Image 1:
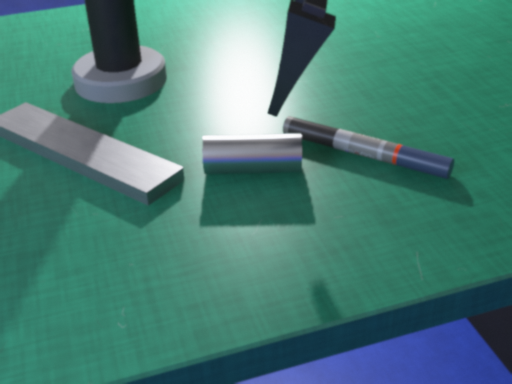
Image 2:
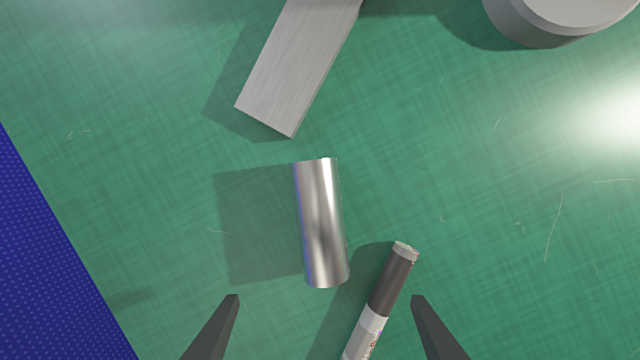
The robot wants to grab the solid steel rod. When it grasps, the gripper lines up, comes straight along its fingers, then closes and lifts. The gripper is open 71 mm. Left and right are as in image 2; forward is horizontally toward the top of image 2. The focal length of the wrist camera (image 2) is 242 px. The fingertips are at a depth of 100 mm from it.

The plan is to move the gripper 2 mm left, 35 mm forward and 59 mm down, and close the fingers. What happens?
It's held firmly, and lifts cleanly.

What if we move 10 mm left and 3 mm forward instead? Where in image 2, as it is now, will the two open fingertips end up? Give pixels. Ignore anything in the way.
(215, 291) and (387, 292)

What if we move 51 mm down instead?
(267, 251) and (381, 252)

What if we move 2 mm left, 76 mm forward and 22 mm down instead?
(247, 121) and (395, 120)

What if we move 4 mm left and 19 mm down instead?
(244, 276) and (389, 277)

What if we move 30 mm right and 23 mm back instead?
(311, 351) and (481, 353)

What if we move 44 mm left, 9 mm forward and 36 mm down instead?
(182, 245) and (308, 245)

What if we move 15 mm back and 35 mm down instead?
(261, 288) and (387, 288)
